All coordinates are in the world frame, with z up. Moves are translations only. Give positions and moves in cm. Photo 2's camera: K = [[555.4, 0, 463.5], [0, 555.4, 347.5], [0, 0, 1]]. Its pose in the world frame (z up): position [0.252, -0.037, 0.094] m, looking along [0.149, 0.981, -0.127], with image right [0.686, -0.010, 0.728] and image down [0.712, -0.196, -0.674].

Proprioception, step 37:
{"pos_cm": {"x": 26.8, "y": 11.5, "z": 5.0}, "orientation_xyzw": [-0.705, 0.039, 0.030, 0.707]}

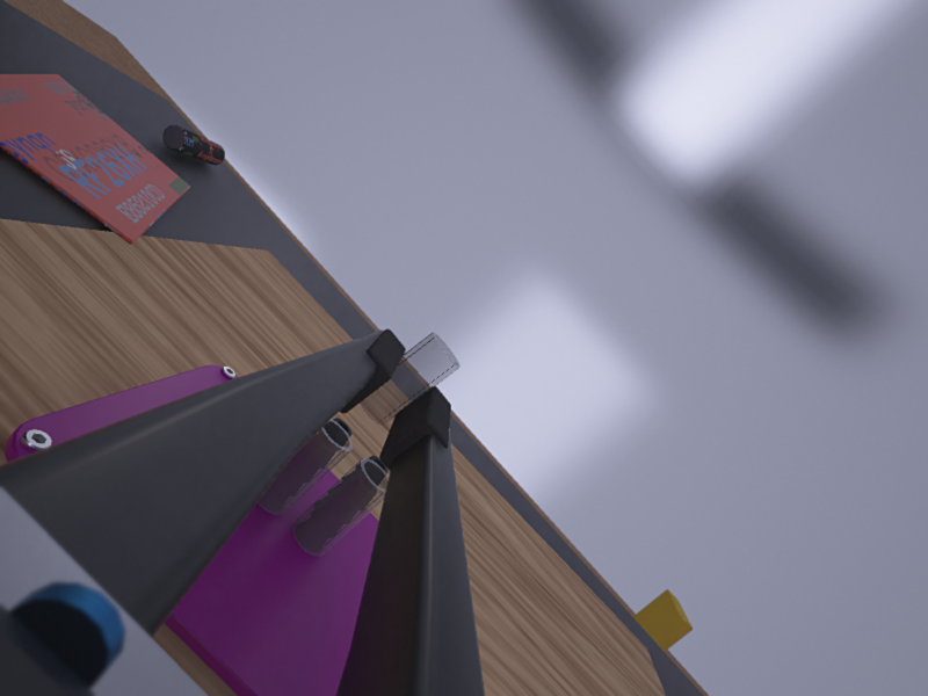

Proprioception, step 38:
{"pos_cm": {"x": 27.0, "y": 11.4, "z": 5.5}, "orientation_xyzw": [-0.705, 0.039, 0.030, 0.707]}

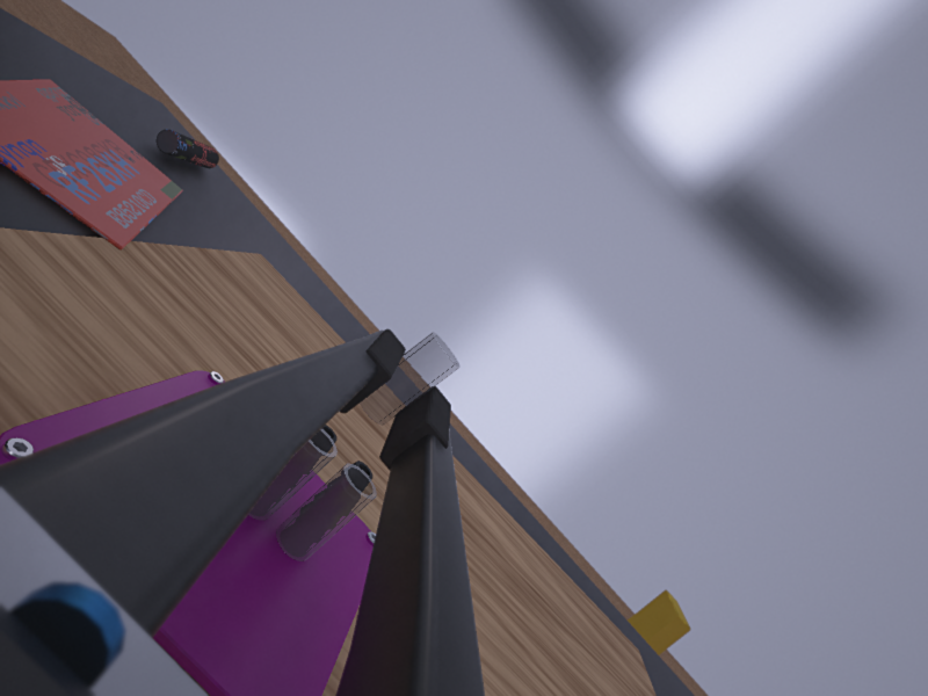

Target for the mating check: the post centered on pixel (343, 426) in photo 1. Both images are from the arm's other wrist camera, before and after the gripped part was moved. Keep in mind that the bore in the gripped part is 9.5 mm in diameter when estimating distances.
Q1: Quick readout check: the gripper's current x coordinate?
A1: 27.0

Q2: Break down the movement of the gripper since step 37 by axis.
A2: {"x": 0.2, "y": -0.1, "z": 0.5}

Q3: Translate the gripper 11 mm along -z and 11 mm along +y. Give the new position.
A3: {"x": 27.0, "y": 12.5, "z": 4.4}
